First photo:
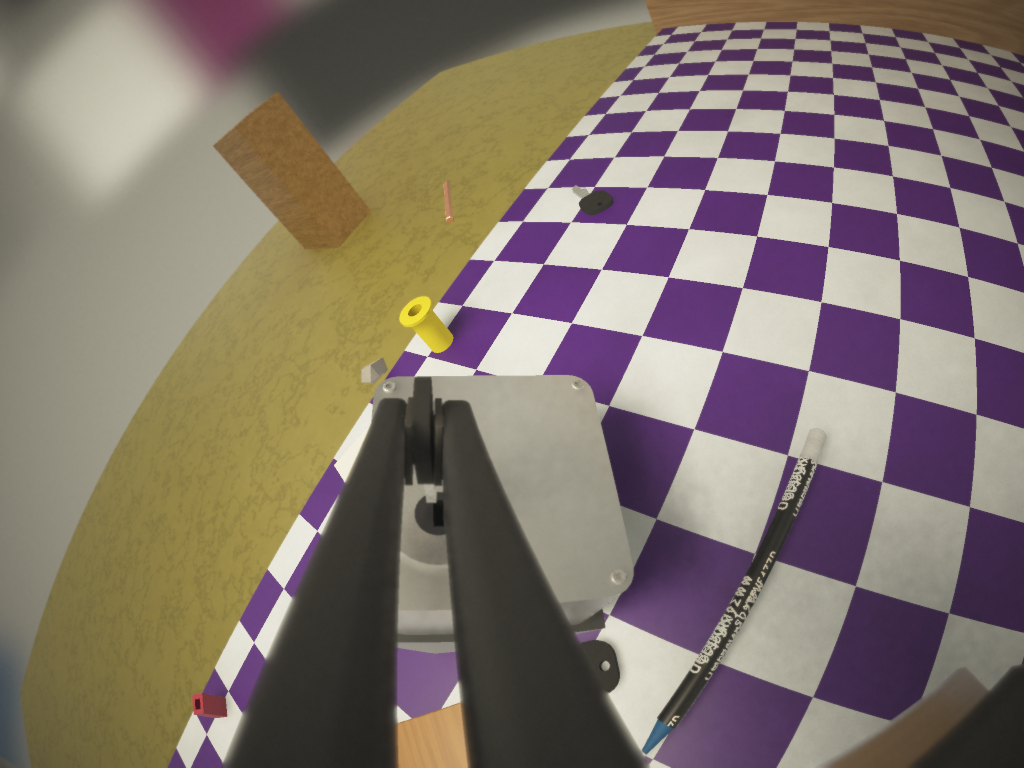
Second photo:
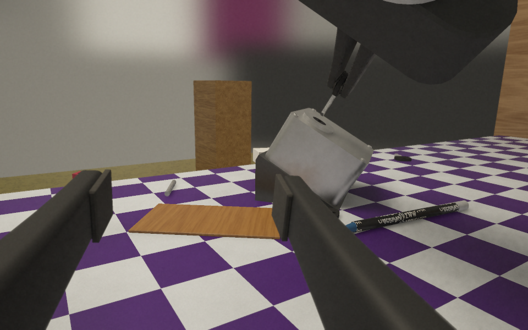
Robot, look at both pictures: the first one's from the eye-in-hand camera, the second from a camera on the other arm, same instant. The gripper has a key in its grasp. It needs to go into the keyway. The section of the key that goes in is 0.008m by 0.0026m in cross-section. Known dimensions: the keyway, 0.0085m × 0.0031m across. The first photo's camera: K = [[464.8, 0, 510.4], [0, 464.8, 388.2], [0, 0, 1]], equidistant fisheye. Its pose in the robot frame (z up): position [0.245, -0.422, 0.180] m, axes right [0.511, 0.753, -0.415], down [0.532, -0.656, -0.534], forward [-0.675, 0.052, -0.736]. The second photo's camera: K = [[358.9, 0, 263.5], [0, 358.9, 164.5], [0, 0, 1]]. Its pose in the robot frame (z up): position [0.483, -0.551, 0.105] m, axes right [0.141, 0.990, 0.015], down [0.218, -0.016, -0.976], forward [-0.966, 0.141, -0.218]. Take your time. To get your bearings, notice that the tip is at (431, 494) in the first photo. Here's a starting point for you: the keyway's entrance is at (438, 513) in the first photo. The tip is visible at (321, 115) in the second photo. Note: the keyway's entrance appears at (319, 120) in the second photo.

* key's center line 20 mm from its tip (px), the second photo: (333, 96)
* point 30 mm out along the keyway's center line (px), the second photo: (338, 92)
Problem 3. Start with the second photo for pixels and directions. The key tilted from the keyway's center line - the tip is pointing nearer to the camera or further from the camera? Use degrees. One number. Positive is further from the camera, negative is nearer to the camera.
-1
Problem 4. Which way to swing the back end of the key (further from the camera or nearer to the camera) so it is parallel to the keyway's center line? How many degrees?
1° nearer
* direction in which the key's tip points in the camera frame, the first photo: [-0.09, 0.64, 0.77]
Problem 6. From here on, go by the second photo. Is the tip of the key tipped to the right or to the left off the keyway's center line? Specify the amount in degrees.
1° right
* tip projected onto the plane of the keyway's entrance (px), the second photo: (319, 119)
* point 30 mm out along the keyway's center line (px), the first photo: (434, 462)
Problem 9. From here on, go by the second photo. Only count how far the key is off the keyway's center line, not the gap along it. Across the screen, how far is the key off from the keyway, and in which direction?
1.1 mm to the left
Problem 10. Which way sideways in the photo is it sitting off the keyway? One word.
left
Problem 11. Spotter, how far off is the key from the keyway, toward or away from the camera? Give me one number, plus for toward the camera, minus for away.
-4.2 mm
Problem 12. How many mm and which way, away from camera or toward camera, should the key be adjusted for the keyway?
4.2 mm toward the camera.
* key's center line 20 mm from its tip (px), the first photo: (427, 458)
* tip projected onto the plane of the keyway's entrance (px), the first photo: (432, 500)
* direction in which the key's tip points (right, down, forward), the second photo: [-0.48, 0.81, 0.34]
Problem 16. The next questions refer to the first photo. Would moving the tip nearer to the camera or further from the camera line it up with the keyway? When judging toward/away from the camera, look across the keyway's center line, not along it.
nearer
